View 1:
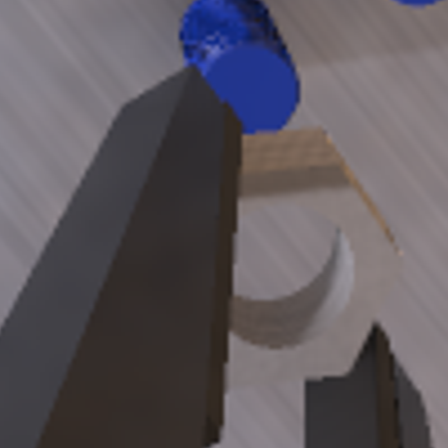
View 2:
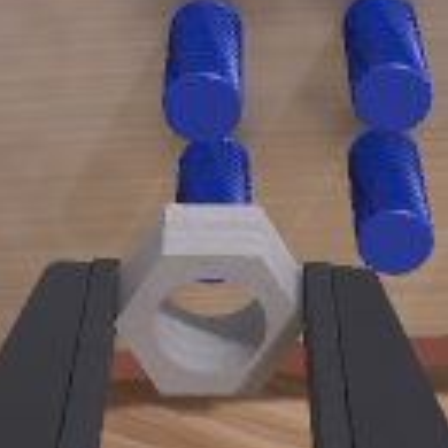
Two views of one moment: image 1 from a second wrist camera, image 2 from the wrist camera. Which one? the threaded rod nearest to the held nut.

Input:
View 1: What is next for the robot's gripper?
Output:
Move the held nut 1.8 mm to the right and 0.9 mm away from the viewer. Then push it straight on.
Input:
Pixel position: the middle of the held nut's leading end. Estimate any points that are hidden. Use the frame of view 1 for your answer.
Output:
(266, 231)
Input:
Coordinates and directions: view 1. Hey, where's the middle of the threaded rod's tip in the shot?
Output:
(248, 94)
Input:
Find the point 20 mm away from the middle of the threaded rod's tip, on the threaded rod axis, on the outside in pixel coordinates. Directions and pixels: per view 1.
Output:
(283, 192)
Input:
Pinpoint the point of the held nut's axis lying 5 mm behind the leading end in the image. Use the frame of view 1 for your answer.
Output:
(277, 264)
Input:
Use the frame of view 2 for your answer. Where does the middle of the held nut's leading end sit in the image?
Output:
(211, 270)
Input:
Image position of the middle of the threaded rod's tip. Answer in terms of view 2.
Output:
(202, 109)
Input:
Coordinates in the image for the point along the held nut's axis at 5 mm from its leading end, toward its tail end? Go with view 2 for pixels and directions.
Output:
(210, 311)
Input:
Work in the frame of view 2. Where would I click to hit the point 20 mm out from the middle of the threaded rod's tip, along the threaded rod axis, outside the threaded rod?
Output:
(196, 233)
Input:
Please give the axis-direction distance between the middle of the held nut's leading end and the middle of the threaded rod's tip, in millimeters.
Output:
27.1 mm
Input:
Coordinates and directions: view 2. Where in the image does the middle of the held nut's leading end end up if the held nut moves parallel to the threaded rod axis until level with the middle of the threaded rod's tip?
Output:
(216, 95)
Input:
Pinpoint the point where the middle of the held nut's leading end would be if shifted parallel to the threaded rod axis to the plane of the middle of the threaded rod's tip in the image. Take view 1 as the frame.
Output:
(222, 91)
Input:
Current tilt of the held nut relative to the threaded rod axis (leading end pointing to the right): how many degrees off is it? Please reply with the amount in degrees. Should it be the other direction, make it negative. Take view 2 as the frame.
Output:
0
